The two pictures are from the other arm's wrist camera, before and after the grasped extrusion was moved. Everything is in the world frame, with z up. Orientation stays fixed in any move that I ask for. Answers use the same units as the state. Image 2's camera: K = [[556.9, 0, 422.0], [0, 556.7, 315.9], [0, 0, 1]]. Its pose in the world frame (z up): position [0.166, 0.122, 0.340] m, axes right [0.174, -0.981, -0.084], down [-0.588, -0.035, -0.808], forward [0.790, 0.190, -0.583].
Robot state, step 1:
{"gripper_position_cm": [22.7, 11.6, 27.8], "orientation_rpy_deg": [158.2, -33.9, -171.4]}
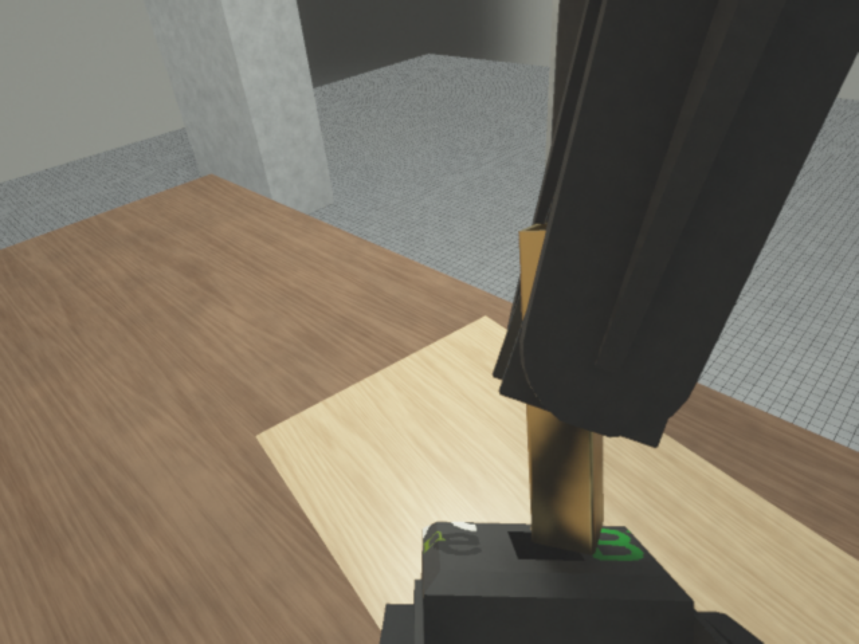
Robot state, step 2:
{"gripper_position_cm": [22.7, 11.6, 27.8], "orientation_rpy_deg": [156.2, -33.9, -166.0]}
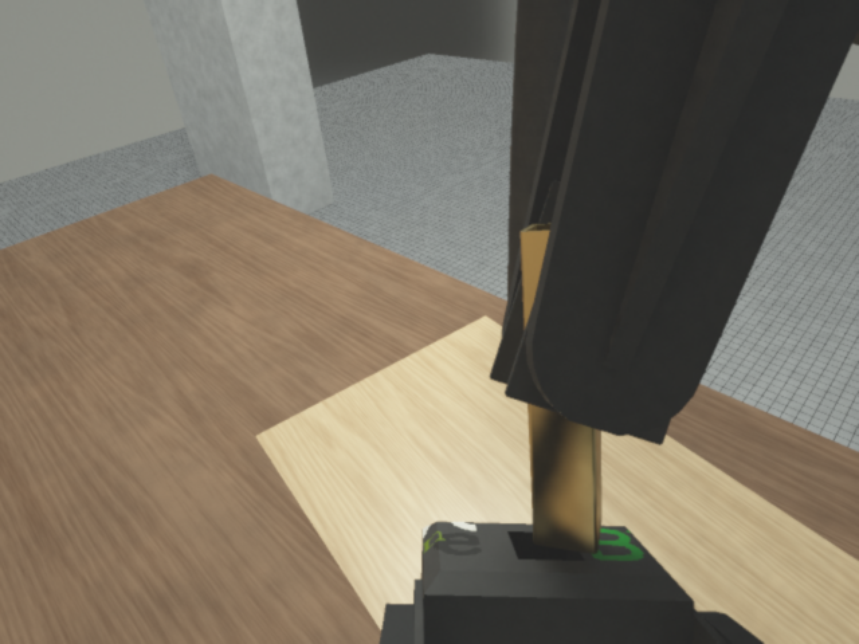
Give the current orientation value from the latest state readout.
[156.2, -33.9, -166.0]
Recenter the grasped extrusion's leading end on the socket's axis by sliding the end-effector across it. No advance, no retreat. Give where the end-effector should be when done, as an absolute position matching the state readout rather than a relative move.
[22.6, 12.0, 27.8]
